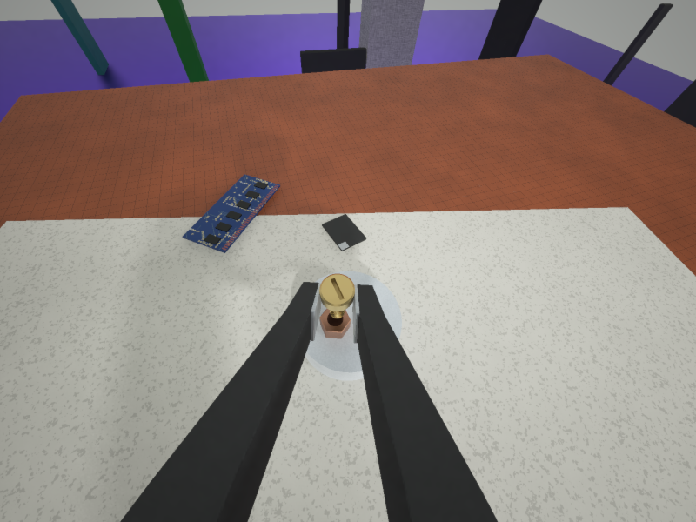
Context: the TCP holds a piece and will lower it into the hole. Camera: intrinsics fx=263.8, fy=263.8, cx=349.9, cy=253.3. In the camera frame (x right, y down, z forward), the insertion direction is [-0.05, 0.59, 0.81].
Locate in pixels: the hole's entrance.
(335, 318)

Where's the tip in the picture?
(337, 311)

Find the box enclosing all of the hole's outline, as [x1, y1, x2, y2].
[327, 311, 343, 326]

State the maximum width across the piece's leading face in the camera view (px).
15

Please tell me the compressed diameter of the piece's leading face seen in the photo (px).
14

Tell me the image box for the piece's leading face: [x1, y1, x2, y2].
[330, 304, 344, 318]

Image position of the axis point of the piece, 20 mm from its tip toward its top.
(337, 298)

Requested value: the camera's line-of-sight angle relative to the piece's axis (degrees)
18

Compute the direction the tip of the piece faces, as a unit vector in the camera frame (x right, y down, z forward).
[-0.04, 0.50, 0.87]

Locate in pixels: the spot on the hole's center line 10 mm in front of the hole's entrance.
(335, 310)

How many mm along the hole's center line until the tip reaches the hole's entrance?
6.1 mm

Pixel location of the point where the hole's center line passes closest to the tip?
(335, 314)

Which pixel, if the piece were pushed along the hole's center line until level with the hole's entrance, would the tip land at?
(337, 315)

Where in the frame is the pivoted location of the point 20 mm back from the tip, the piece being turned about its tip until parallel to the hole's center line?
(337, 293)

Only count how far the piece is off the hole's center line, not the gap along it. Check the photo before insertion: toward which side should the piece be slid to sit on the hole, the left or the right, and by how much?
The left, 1.0 mm

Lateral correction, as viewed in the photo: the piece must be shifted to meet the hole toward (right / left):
Left

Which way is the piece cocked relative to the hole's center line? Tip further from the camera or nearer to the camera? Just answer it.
further

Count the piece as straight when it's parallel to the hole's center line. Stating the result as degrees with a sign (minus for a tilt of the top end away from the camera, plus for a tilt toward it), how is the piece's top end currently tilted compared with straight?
+6°
